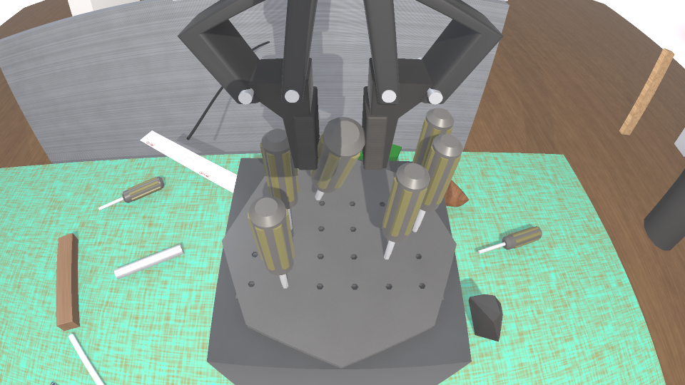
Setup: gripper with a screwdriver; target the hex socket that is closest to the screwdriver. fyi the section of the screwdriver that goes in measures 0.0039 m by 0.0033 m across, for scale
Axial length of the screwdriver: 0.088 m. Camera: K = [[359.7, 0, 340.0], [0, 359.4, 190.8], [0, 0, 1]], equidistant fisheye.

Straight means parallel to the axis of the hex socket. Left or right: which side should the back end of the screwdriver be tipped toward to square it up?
Left

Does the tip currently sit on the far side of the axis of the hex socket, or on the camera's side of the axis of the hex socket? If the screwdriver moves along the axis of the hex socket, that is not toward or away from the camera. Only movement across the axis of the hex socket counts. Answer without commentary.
far side

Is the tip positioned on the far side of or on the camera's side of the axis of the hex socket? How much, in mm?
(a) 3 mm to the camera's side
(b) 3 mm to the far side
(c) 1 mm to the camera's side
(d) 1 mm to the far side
d

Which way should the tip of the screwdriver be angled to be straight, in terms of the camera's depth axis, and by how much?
Toward the camera, 20.9°

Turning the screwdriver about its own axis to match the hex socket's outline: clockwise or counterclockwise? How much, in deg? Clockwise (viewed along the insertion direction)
Unclear from this view: somewhere between 6.0° clockwise and 40.0° counterclockwise. I'd look again from closer, or from another side.

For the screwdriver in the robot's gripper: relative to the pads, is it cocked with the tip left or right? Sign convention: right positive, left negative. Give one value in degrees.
-9.7

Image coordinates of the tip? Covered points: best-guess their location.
(318, 197)

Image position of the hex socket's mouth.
(321, 228)

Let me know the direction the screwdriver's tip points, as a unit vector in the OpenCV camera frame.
[-0.17, 0.27, 0.95]

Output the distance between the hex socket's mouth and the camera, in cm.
23.3 cm

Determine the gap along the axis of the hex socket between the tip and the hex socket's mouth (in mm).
33 mm

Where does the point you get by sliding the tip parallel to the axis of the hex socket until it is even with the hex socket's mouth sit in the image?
(318, 226)
